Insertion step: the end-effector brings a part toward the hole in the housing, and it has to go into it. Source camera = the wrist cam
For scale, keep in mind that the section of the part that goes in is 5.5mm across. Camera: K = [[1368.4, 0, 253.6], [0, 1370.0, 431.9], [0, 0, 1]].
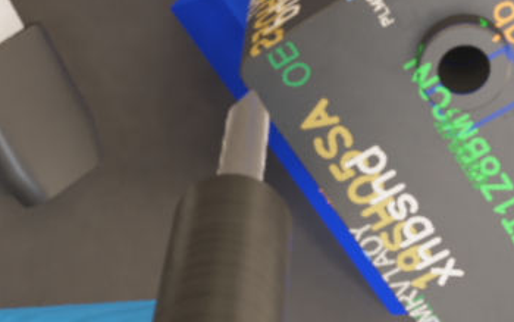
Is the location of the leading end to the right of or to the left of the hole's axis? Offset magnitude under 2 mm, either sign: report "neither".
Left
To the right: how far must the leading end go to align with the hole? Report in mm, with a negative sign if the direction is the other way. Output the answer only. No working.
29
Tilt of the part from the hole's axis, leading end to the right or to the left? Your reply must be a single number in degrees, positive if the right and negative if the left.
0
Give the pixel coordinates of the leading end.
(252, 92)
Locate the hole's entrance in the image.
(463, 70)
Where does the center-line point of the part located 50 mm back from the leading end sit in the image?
(223, 290)
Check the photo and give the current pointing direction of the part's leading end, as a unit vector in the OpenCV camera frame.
[0.06, -0.62, 0.78]
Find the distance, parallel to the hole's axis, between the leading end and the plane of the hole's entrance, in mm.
7 mm
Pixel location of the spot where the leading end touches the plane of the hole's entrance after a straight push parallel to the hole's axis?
(255, 70)
